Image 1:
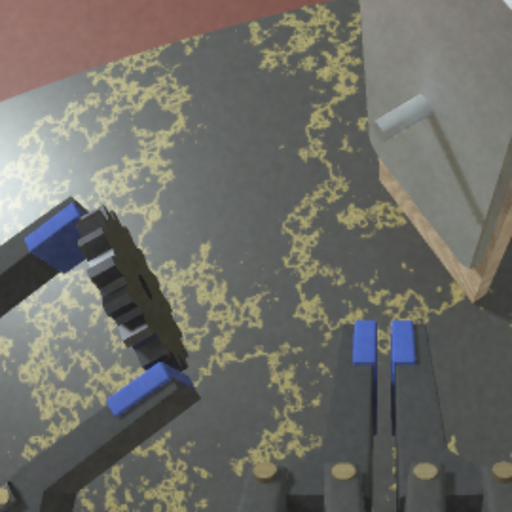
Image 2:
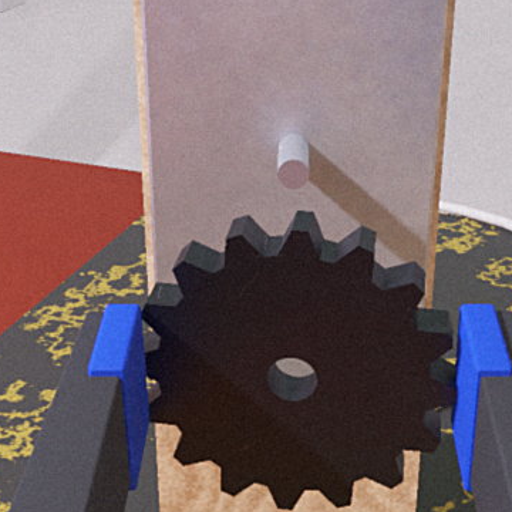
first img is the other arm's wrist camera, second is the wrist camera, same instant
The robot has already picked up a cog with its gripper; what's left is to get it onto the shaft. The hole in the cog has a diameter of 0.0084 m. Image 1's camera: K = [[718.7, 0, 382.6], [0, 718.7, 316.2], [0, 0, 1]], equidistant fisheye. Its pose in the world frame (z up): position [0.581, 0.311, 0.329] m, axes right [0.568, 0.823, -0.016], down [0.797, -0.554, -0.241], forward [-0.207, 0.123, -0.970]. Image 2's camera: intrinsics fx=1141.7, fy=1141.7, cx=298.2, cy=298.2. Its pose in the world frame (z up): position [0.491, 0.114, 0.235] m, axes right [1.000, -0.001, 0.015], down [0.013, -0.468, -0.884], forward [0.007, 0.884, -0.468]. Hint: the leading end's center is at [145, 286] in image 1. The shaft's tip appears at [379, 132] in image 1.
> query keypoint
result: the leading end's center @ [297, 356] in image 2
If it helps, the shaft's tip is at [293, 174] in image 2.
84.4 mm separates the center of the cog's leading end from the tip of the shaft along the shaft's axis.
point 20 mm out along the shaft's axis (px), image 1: [324, 165]
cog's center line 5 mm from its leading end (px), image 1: [130, 294]
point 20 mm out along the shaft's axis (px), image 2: [293, 207]
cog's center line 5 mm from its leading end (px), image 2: [293, 371]
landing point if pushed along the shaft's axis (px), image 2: [297, 173]
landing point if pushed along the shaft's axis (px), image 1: [381, 134]

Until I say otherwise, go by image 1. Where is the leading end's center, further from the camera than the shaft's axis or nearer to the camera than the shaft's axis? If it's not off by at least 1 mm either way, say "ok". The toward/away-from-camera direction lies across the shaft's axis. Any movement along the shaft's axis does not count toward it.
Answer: ok

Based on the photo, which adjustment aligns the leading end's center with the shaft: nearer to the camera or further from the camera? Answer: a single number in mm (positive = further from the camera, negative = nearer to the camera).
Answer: 0.6

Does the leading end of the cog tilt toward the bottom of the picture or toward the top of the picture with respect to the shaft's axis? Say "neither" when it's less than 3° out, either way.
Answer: down

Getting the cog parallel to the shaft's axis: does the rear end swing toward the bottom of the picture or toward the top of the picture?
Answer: down

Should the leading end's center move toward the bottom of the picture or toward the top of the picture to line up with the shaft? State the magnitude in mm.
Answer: up, 0.8 mm

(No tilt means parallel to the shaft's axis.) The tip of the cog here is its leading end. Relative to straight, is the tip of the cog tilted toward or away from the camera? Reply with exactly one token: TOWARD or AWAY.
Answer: TOWARD

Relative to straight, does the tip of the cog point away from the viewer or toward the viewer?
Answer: toward
